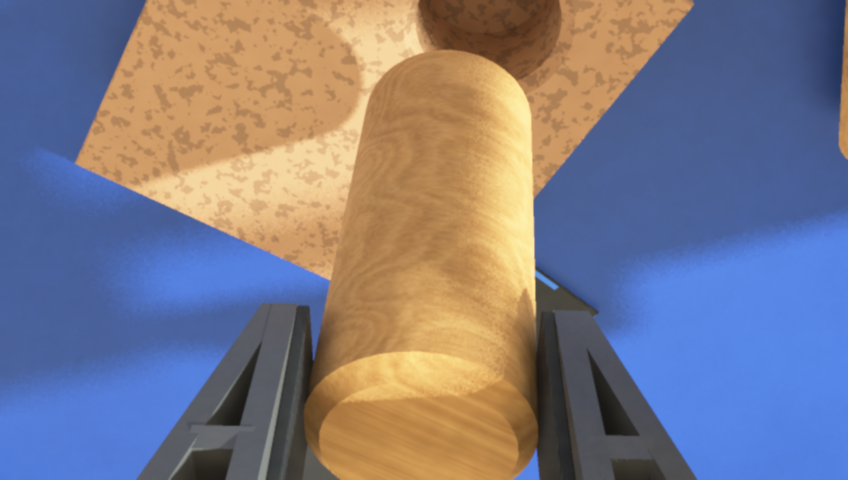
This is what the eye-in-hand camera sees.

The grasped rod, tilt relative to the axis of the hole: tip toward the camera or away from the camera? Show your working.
Tip at (448, 115)
50 mm back along its center line: (425, 370)
If it were straight, that would be at (437, 361)
The difference has a component of 9.5 px away from the camera
At about 6.55 px/mm, that's 9.5 / 6.55 = 1.5 mm
Its rear end leans asin(1.5 / 50) = 2° that way, so its tip points toward the camera
Answer: toward
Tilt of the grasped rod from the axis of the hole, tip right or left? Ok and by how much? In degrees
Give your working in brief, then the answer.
Tip at (448, 115)
50 mm back along its center line: (425, 370)
If it were straight, that would be at (437, 361)
The difference has a component of 12.6 px left
At about 9.31 px/mm, that's 12.6 / 9.31 = 1.4 mm
Its rear end leans asin(1.4 / 50) = 2° that way, so its tip points right
Answer: 2 degrees right
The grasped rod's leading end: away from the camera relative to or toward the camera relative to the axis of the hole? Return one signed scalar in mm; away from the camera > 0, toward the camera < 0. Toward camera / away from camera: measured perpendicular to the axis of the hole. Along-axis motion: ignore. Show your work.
Tip at (448, 115), hole at (488, 28)
Gap along the axis ≈ 24.5 mm
Pushed straight in, it lands at (452, 37)
Its miss has a component of 9.7 px away from the camera
Scale that way ≈ 5.54 px/mm
Offset = 9.7 / 5.54 = 1.8 mm
Answer: 1.8
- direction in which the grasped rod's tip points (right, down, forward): [0.07, -0.64, 0.76]
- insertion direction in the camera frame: [0.04, -0.62, 0.78]
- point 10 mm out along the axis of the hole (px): (488, 57)
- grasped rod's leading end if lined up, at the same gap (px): (489, 105)
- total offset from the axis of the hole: 6.2 mm
